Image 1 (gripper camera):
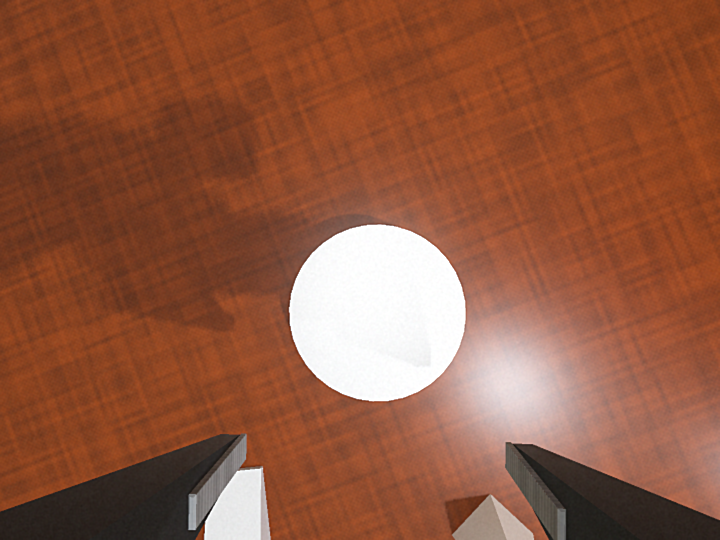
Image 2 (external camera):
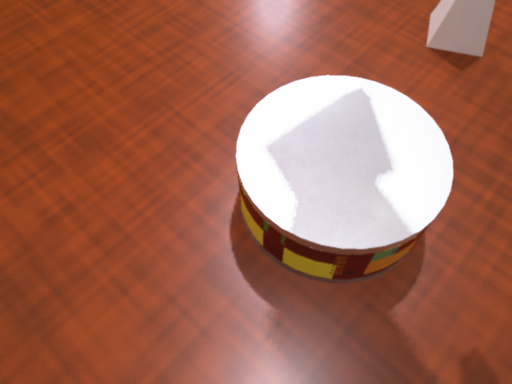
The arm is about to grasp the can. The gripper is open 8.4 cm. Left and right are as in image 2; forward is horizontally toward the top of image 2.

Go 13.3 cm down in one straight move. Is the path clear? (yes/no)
no
